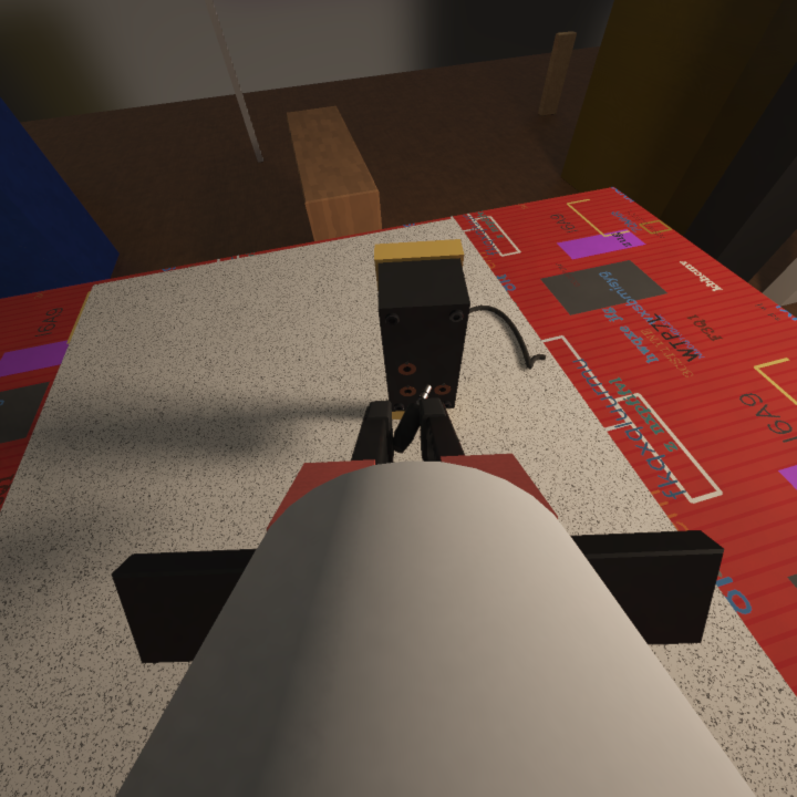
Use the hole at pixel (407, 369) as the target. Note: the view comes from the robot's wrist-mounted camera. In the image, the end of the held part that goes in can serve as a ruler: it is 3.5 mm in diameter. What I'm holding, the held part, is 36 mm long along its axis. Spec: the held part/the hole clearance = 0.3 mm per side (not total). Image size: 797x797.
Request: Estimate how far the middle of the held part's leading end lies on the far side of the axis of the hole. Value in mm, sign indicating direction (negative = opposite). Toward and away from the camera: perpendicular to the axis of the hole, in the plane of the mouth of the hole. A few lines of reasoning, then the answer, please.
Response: Leading end at (428, 386), hole at (407, 369)
Gap along the axis ≈ 13.3 mm
Pushed straight in, it lands at (426, 365)
Its miss has a component of 2.5 px toward the camera
Scale that way ≈ 1.31 px/mm
Offset = 2.5 / 1.31 = 1.9 mm
Final answer: -1.9

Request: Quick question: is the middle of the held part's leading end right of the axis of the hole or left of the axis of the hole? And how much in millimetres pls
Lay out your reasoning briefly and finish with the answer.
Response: Leading end at (428, 386), hole at (407, 369)
Gap along the axis ≈ 13.3 mm
Pushed straight in, it lands at (426, 365)
Its miss has a component of 19.4 px right
Scale that way ≈ 2.01 px/mm
Offset = 19.4 / 2.01 = 9.7 mm
Final answer: Right, 9.7 mm

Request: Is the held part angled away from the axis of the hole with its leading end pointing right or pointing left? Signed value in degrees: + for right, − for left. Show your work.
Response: Leading end at (428, 386)
30 mm back along its center line: (402, 438)
If it were straight, that would be at (434, 442)
The difference has a component of 31.0 px left
At about 2.35 px/mm, that's 31.0 / 2.35 = 13.2 mm
Its back end leans asin(13.2 / 30) = 26° that way, so its leading end points right
Final answer: 26
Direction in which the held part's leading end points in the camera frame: [0.41, -0.76, 0.50]
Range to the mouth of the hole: 17.5 cm
